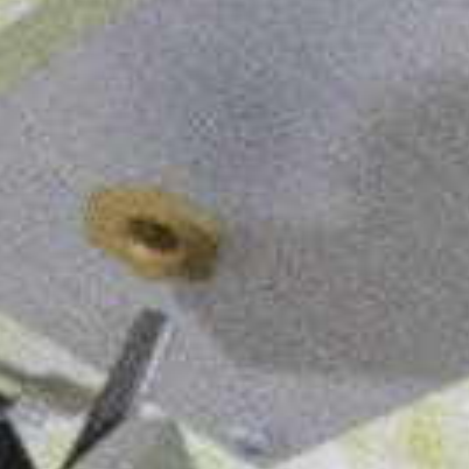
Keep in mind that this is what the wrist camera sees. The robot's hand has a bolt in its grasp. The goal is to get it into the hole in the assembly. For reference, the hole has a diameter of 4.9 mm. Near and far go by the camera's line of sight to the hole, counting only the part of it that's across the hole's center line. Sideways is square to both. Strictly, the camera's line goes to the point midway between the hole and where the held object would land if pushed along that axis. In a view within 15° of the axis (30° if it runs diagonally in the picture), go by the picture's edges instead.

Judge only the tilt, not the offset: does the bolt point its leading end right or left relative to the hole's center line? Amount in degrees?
left, 1°

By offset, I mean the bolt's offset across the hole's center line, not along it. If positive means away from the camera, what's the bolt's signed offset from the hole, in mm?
+8.5 mm

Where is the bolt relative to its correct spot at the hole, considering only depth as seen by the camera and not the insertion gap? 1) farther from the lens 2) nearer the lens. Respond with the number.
1
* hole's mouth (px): (151, 240)
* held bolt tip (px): (160, 319)
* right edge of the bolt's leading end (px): (180, 327)
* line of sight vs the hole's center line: 51°
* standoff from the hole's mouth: 2.6 mm
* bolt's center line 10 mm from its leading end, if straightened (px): (124, 389)
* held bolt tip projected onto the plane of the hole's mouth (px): (169, 302)
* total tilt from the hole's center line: 1°
